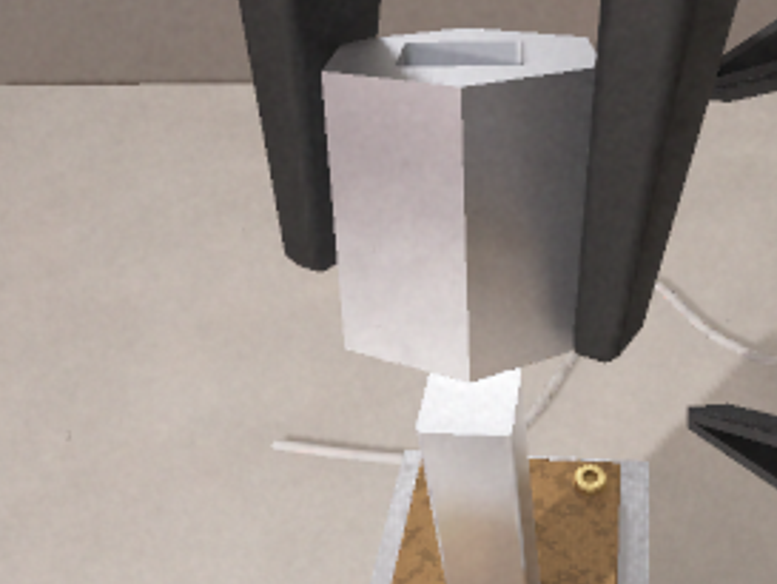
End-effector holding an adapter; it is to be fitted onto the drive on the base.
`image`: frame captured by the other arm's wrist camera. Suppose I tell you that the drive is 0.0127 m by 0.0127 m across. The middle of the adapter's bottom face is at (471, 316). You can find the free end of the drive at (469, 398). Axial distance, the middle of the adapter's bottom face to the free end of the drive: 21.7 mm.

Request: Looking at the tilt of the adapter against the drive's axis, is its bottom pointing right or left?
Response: left
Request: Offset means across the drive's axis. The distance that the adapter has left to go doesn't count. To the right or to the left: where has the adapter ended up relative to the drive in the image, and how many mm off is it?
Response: To the right, 2 mm
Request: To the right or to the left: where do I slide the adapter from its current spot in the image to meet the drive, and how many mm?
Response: To the left, 2 mm
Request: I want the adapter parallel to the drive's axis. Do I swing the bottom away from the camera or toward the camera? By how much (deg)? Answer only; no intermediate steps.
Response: 14 degrees away
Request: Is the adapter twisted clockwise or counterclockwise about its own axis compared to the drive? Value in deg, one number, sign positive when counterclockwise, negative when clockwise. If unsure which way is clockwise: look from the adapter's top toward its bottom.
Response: +9
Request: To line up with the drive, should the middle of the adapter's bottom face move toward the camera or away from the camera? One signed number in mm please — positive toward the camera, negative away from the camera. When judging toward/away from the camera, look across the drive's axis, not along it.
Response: -8
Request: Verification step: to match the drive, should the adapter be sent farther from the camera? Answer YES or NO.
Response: YES
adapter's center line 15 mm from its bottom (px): (467, 191)
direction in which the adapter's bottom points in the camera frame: [0.02, 0.93, 0.38]
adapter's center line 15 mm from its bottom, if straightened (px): (457, 208)
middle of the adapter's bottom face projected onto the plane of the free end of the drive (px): (487, 443)
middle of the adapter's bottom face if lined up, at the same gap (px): (452, 272)
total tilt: 15 degrees
